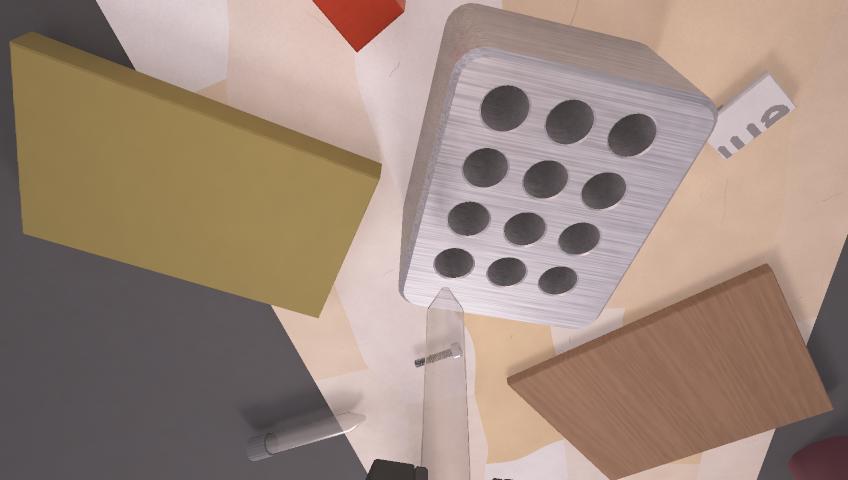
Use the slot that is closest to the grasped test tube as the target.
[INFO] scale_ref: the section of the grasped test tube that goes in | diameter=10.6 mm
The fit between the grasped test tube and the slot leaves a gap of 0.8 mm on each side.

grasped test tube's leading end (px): (445, 289)
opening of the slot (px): (454, 264)
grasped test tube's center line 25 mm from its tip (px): (445, 355)
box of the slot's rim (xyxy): [434, 249, 473, 278]
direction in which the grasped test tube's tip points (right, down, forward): [0.03, -0.60, 0.80]
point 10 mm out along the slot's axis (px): (455, 286)
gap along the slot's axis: 0.0091 m
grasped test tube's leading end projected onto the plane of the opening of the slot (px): (444, 270)
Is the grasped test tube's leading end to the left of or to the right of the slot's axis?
left
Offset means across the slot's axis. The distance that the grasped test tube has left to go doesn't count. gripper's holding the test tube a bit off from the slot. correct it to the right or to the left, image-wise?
to the right
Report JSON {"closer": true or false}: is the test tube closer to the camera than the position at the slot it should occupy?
{"closer": false}
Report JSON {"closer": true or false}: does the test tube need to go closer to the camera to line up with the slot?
{"closer": true}
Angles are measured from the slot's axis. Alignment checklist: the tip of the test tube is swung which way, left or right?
right
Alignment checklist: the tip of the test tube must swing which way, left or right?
left
